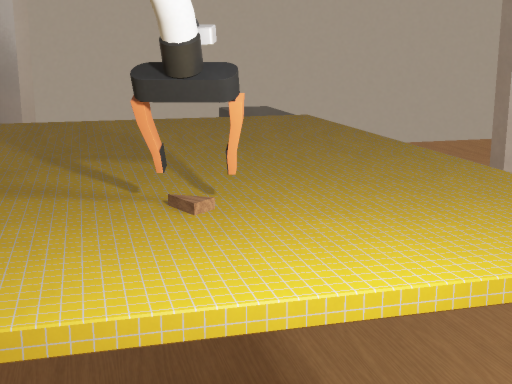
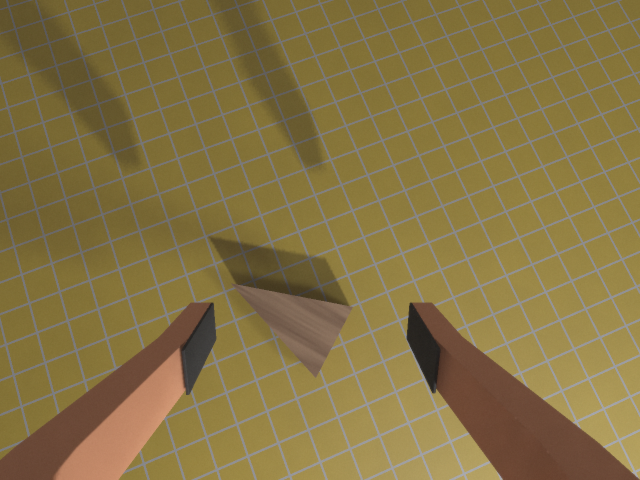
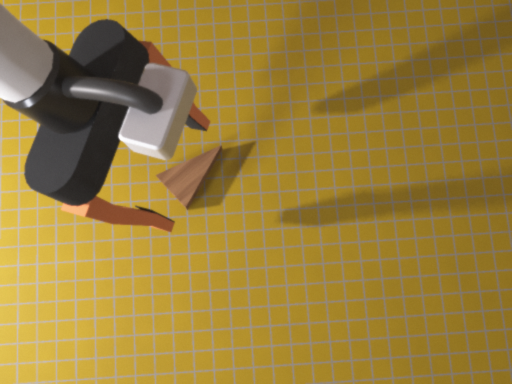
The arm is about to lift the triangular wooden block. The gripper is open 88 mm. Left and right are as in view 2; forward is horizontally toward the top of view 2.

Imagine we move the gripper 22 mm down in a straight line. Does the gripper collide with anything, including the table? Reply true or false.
false
